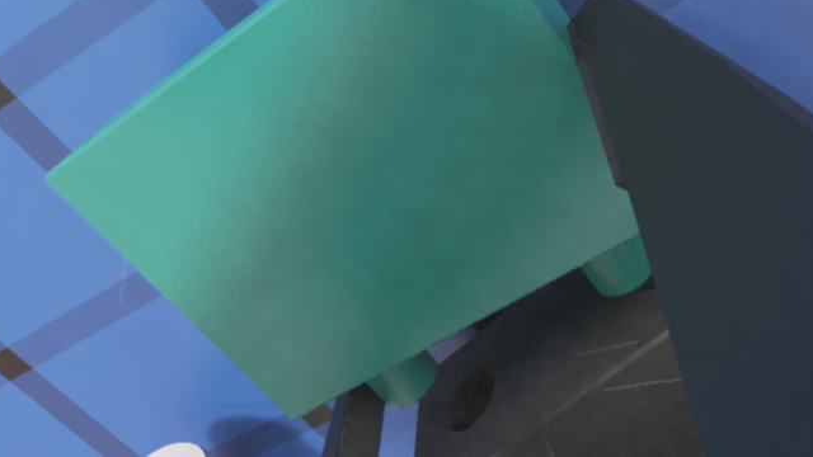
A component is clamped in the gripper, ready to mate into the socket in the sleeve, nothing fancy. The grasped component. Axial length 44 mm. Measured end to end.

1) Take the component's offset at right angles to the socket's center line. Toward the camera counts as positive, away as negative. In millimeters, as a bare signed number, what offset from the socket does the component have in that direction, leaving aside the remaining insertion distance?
-1

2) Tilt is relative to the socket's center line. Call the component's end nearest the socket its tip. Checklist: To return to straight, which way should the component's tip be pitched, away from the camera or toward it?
The tip should be pitched 2° toward the camera.

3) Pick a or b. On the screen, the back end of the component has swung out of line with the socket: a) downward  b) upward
b

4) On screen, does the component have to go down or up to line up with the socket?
Up

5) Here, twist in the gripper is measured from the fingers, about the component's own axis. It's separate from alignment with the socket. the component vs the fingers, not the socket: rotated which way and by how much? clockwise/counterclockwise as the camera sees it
counterclockwise, 2°

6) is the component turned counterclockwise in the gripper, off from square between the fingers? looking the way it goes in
yes

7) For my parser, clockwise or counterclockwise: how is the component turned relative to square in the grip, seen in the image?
counterclockwise
